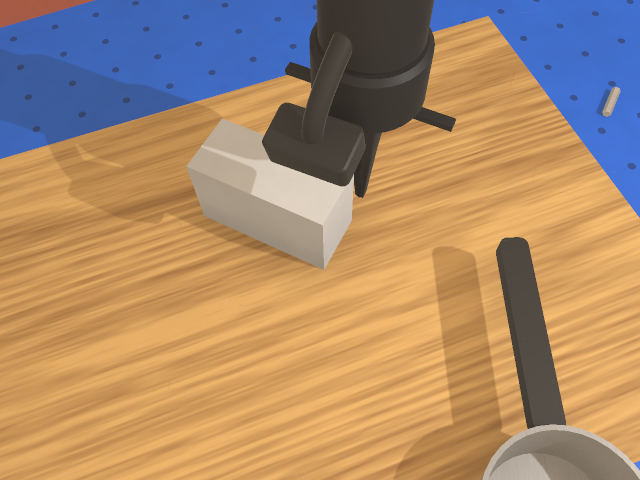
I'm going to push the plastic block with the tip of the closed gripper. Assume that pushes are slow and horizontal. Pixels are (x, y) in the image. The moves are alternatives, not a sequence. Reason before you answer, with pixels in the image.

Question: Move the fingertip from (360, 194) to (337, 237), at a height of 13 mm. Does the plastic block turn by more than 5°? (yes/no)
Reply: Center of mass: (273, 195)
Looking along the push, its line passes 59 mm left of the center of mass.
Pushing on the left turns it clockwise.
Answer: yes

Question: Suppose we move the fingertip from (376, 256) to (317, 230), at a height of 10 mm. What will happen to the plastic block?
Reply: Center of mass: (273, 195)
The line of the push goes through the center of mass.
That leaves almost no lever to turn it.
Answer: It slides along with almost no turn.

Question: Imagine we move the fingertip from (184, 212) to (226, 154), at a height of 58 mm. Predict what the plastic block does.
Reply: Center of mass: (273, 195)
Looking along the push, its line passes 47 mm left of the center of mass.
Pushing on the left turns it clockwise.
Answer: It slides, and turns clockwise by about 25° (seen from above).

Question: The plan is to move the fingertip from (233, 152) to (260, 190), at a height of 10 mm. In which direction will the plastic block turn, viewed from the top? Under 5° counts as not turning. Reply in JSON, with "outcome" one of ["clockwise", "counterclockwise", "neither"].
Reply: Center of mass: (273, 195)
The line of the push goes through the center of mass.
The fingertip meets that side 60° from head-on, so it slides along it, and the force ends up right of the center of mass.
That turns it counterclockwise.
Answer: {"outcome": "counterclockwise"}

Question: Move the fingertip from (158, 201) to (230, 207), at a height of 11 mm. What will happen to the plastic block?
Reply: Center of mass: (273, 195)
Looking along the push, its line passes 1 mm left of the center of mass.
That leaves almost no lever to turn it.
Answer: It slides along with almost no turn.

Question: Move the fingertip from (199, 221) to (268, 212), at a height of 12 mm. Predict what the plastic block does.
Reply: Center of mass: (273, 195)
The line of the push goes through the center of mass.
The fingertip meets that side 55° from head-on, so it slides along it, and the force ends up left of the center of mass.
That turns it clockwise.
Answer: It slides, and turns clockwise by about 15° (seen from above).

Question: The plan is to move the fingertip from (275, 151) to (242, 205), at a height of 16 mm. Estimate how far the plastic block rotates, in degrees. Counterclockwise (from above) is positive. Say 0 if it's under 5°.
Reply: Center of mass: (273, 195)
Looking along the push, its line passes 28 mm right of the center of mass.
Pushing on the right turns it counterclockwise.
Answer: 33

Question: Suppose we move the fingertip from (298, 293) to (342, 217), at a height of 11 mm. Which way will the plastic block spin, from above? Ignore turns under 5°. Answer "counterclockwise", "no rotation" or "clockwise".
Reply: Center of mass: (273, 195)
Looking along the push, its line passes 54 mm right of the center of mass.
Pushing on the right turns it counterclockwise.
Answer: counterclockwise
